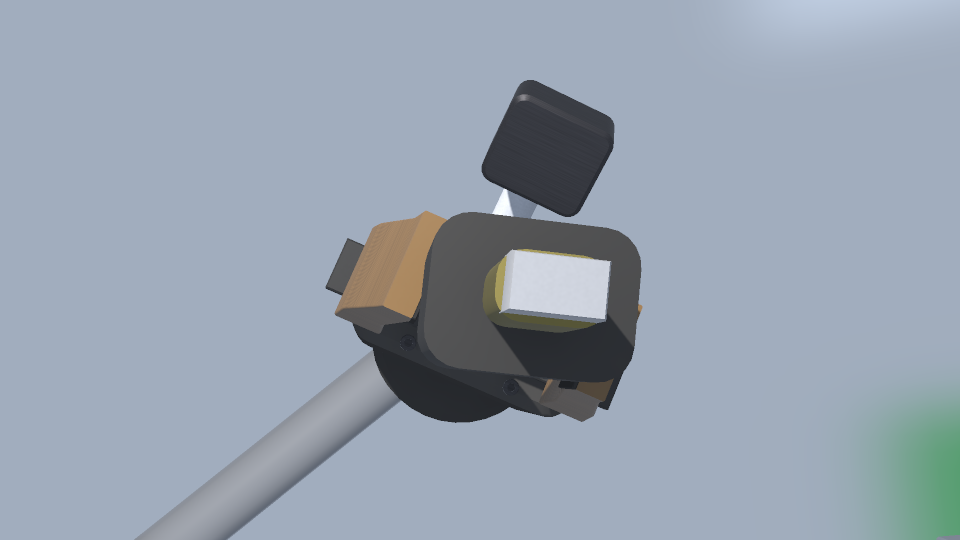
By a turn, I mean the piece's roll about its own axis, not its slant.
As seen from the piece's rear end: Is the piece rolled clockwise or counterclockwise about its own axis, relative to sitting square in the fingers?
Clockwise
